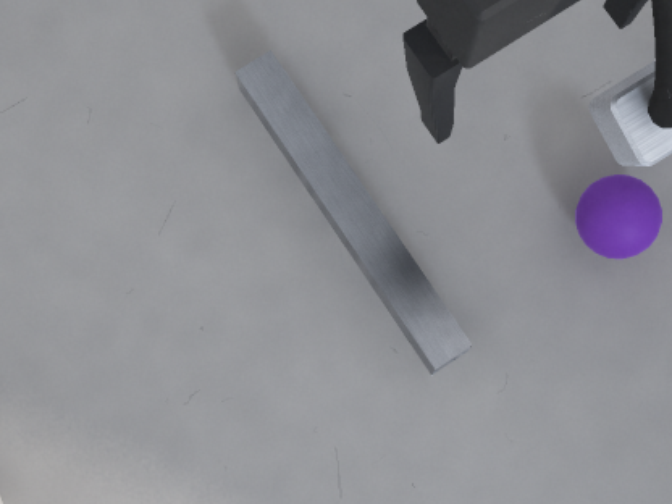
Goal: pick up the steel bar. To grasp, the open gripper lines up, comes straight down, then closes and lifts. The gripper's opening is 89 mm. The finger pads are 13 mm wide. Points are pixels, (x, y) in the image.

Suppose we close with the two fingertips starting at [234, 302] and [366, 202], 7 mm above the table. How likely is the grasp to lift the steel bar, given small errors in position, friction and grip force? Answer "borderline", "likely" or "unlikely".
borderline
